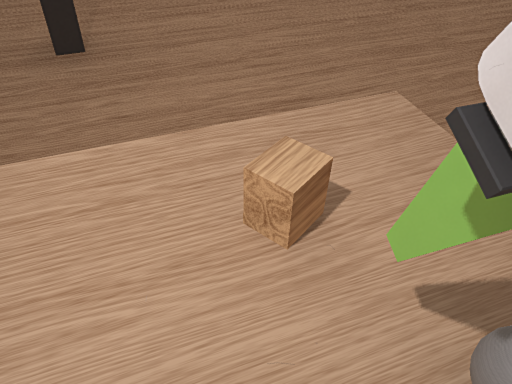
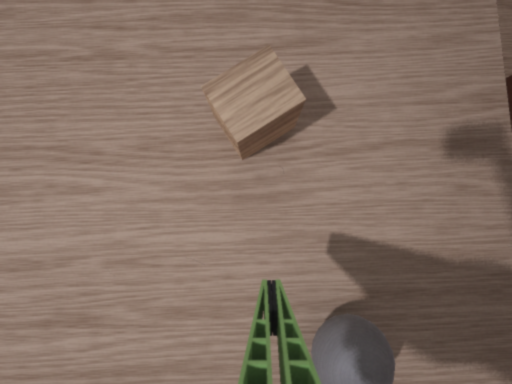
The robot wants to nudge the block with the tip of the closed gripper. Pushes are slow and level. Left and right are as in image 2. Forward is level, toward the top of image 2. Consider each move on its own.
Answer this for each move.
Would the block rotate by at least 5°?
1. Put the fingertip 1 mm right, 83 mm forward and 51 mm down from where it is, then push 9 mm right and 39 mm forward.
Yes.
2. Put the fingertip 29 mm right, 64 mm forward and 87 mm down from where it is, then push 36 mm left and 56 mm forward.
No.
